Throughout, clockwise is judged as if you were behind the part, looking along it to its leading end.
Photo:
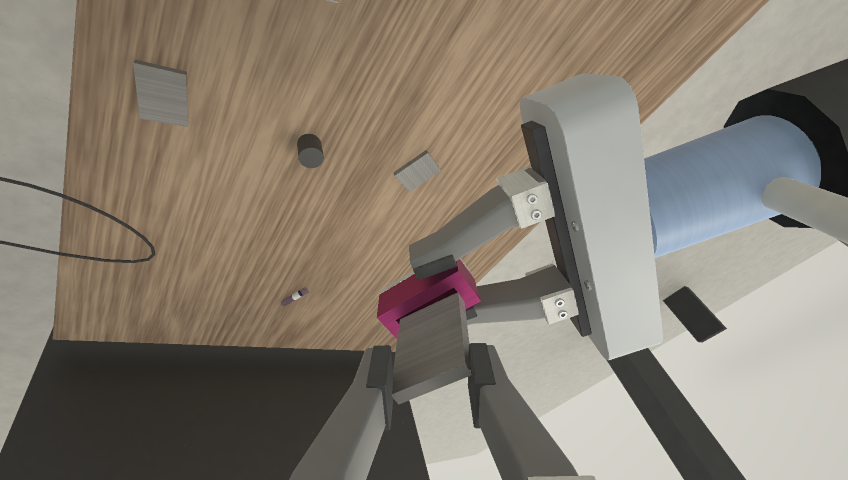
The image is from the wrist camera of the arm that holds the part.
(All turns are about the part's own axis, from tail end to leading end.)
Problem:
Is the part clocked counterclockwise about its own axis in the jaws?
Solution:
yes
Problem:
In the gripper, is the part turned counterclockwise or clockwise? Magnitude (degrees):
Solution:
counterclockwise, 28.9°
